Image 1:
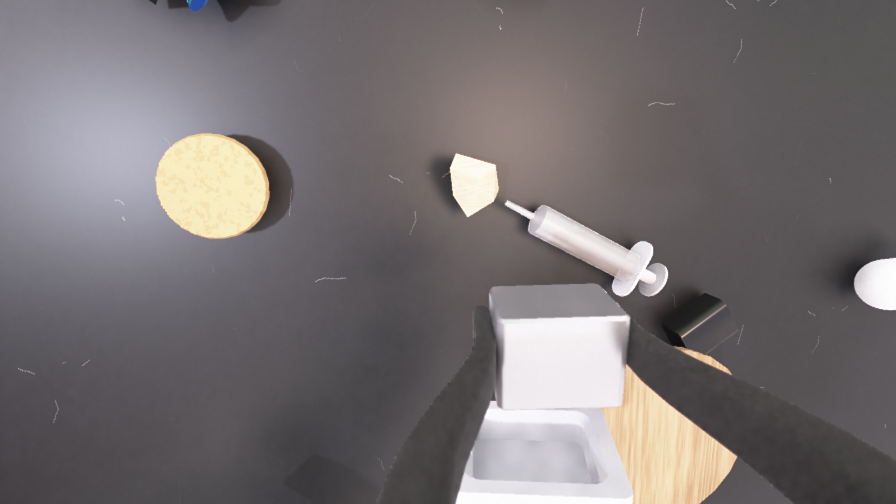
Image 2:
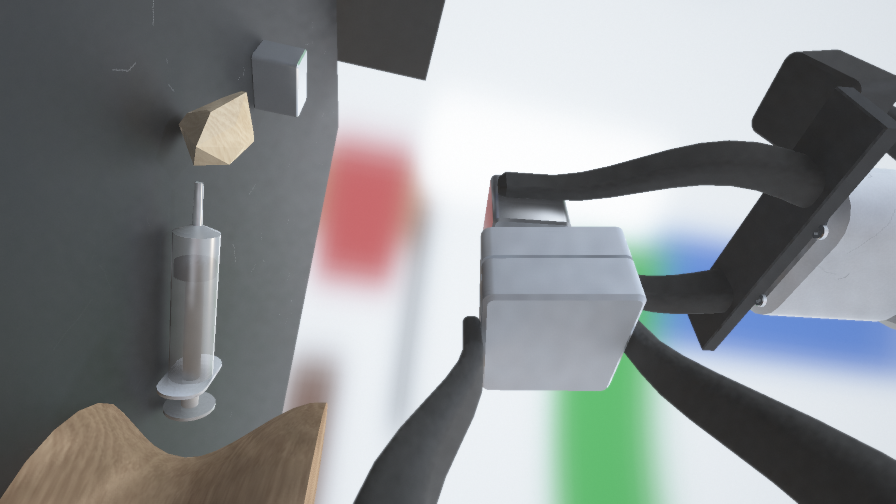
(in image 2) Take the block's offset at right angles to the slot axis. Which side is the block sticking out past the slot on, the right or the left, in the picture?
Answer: left
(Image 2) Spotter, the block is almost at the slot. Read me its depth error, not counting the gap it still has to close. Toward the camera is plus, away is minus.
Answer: -4.4 mm
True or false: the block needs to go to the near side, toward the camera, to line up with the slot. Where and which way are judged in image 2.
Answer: True
